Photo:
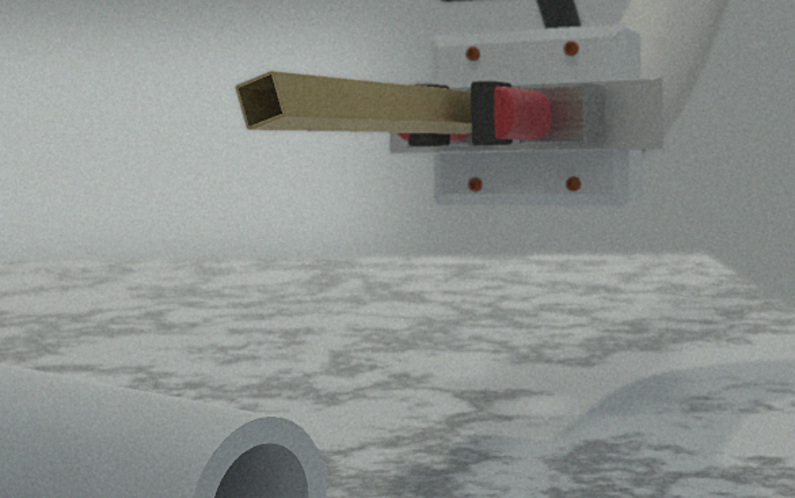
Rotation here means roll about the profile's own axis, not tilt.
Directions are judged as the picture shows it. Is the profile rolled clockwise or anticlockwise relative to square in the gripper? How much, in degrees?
Anticlockwise, 16.9°
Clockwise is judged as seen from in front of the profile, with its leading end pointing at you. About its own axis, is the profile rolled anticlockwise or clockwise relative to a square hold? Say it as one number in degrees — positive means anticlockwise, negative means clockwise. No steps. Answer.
16.9
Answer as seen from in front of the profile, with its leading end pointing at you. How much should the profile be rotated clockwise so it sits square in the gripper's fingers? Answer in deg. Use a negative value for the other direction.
16.9
